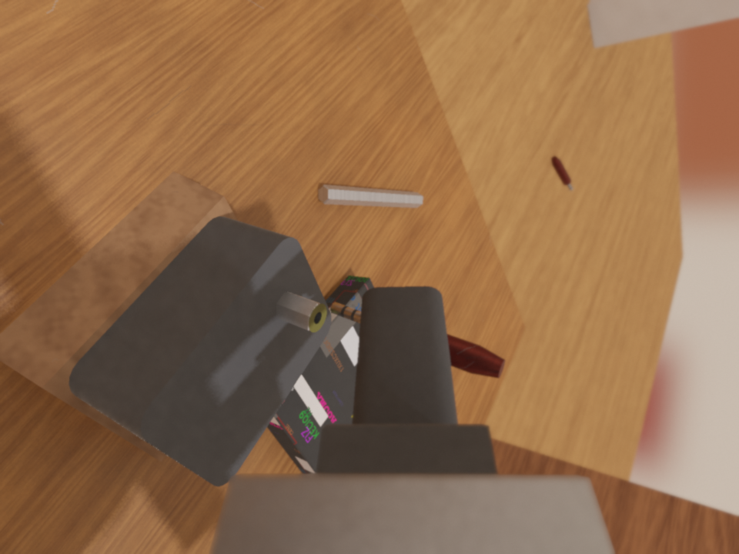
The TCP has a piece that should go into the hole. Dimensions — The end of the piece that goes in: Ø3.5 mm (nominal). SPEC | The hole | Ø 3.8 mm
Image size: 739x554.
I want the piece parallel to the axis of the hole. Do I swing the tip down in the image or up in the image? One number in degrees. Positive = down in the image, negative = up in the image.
0

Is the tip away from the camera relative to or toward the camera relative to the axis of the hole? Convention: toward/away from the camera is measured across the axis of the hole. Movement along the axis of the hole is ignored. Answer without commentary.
Away
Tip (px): (332, 307)
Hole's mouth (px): (317, 318)
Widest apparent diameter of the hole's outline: 13 px
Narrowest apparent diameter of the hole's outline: 6 px
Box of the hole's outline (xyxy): [314, 311, 321, 324]
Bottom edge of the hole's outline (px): (315, 324)
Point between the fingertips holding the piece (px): (402, 327)
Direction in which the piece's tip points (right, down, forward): [-0.86, -0.28, 0.43]
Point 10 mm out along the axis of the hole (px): (345, 328)
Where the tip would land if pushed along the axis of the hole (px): (327, 305)
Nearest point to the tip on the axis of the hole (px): (322, 319)
